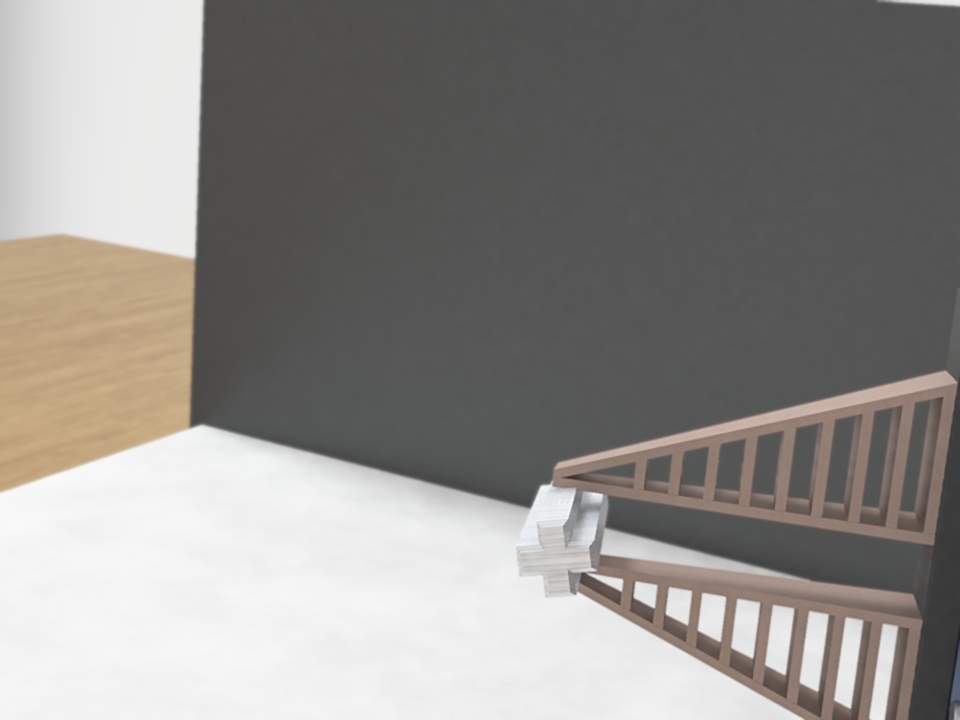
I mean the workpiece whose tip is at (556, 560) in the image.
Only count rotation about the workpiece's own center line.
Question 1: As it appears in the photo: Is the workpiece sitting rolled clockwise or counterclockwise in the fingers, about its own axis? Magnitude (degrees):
counterclockwise, 12°
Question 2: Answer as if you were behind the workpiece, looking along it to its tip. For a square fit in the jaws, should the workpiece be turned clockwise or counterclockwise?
counterclockwise
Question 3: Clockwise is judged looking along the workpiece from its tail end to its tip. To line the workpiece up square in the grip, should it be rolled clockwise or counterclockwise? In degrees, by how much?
counterclockwise, 12°
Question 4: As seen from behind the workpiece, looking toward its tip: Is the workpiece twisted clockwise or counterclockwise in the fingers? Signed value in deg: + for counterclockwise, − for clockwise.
-12
